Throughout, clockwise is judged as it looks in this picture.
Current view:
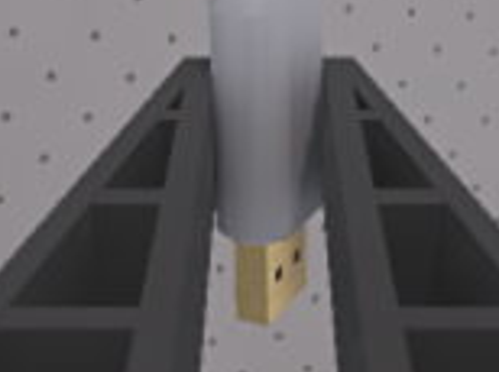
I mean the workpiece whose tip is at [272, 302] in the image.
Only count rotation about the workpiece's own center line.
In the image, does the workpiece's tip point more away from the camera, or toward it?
Away
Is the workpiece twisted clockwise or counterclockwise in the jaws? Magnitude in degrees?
26° clockwise
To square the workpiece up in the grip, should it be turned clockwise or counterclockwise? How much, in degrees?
26° counterclockwise
